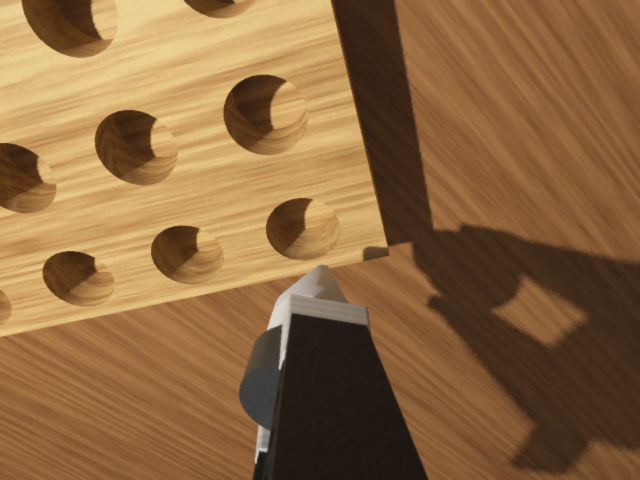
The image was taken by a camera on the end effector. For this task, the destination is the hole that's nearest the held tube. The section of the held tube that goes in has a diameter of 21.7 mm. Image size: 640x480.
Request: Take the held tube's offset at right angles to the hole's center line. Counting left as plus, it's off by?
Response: -6.5 mm
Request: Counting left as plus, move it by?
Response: 6.5 mm
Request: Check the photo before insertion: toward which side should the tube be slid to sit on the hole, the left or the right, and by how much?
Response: The left, 6.5 mm
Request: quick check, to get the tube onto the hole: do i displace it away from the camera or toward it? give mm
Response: away from the camera, 2.1 mm
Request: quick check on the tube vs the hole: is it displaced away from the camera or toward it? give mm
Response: toward the camera, 2.1 mm
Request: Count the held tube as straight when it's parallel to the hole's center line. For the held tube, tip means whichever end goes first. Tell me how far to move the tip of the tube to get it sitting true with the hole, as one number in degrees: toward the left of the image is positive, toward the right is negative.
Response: 8.0°
